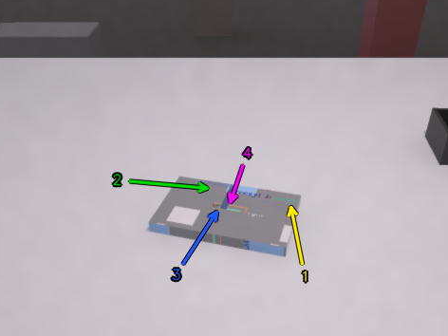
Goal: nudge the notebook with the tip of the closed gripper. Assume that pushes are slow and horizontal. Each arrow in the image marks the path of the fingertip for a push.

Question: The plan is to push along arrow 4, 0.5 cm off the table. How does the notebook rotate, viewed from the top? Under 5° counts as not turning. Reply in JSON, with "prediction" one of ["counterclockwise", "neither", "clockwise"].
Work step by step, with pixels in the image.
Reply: The push goes from (242, 165) to (230, 201).
In the image, it goes mostly down.
The center of mass is at (227, 212).
The push's line passes through the center of mass.
Pushing down, through the center of mass, slides it with almost no turn.
Answer: {"prediction": "neither"}
